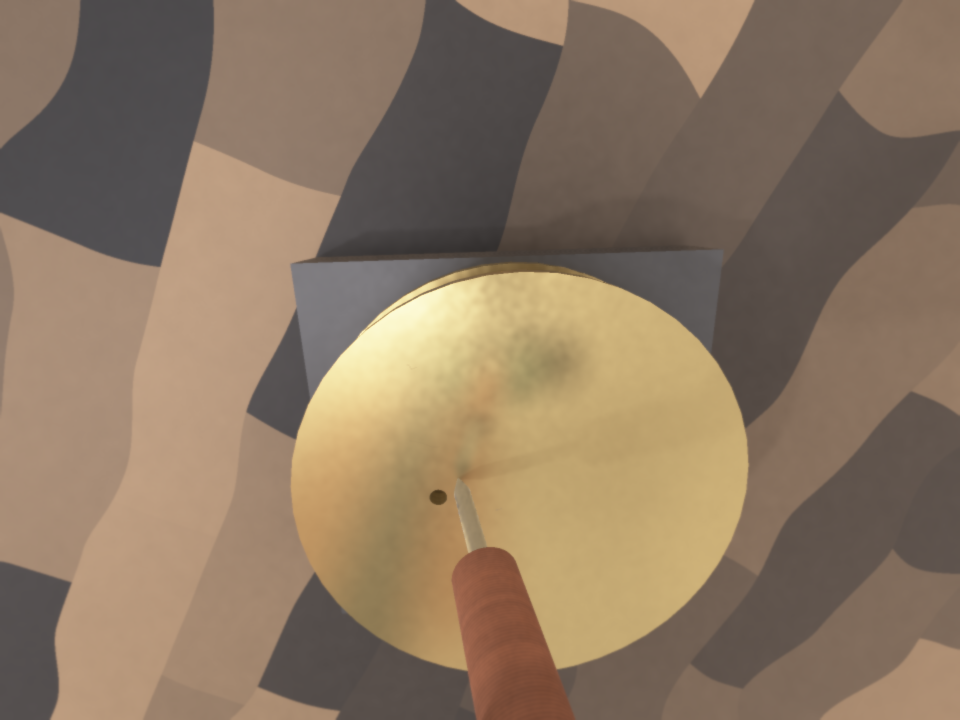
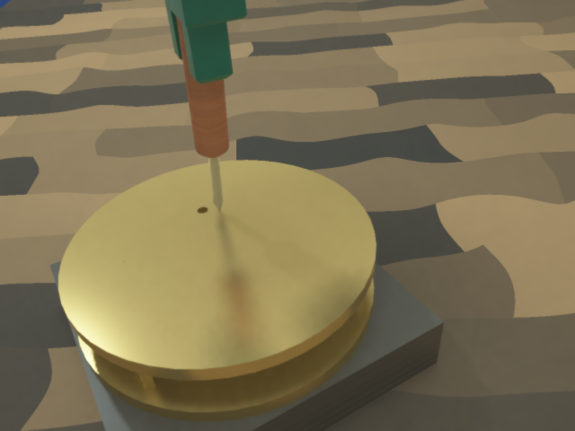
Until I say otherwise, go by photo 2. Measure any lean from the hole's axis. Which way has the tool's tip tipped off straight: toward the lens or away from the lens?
Away from the lens, by 9°.
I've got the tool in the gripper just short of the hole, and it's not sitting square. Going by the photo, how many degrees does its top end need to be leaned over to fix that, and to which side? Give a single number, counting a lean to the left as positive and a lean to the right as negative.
2°
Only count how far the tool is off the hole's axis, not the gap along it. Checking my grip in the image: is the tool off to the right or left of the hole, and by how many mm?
Right, 6.2 mm
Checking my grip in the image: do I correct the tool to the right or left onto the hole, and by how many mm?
Left, 6.2 mm
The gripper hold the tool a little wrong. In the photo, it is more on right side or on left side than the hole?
Right side
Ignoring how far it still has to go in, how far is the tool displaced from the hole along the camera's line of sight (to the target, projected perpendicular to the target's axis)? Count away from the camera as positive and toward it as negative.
-3.3 mm
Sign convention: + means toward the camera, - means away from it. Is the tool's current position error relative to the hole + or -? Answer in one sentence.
The error is +.
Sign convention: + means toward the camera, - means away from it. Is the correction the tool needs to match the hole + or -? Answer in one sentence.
The correction is -.
